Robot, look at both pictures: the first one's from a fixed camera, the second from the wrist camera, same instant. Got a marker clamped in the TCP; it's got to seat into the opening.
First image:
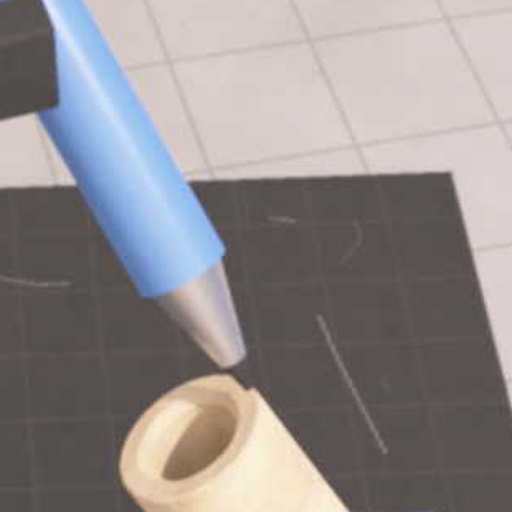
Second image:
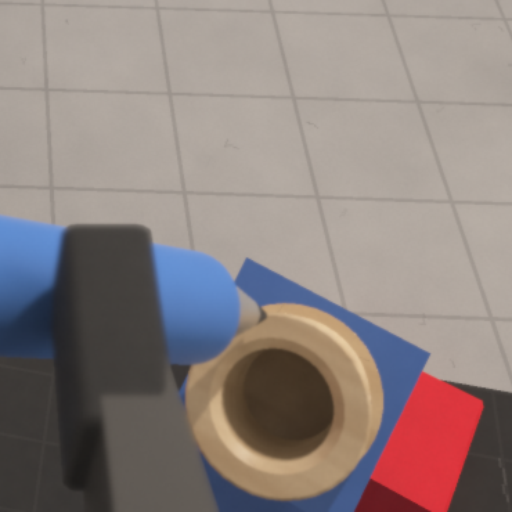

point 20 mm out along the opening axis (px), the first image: (122, 354)
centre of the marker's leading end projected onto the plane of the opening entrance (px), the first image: (255, 395)

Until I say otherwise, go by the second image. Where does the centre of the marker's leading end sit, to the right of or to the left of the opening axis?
left

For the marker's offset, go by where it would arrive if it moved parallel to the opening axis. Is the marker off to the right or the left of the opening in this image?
The left
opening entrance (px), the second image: (275, 405)
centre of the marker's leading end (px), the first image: (249, 388)
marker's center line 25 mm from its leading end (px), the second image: (175, 305)
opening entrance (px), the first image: (188, 436)
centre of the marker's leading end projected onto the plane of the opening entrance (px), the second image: (263, 315)
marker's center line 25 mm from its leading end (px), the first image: (171, 253)

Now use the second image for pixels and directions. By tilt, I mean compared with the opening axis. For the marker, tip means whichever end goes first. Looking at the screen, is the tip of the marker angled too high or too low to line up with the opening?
Too low
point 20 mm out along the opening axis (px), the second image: (265, 414)

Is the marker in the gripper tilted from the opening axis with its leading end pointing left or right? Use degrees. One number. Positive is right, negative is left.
21.1

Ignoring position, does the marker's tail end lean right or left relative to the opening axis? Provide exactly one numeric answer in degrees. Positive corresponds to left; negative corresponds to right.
21.1

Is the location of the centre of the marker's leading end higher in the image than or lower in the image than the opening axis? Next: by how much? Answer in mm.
12 mm higher
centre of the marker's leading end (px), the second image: (262, 315)

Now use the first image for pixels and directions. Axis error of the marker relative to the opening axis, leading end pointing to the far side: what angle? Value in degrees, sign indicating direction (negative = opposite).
-20.0

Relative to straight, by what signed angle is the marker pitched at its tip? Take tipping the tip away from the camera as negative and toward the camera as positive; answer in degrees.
+20.0°
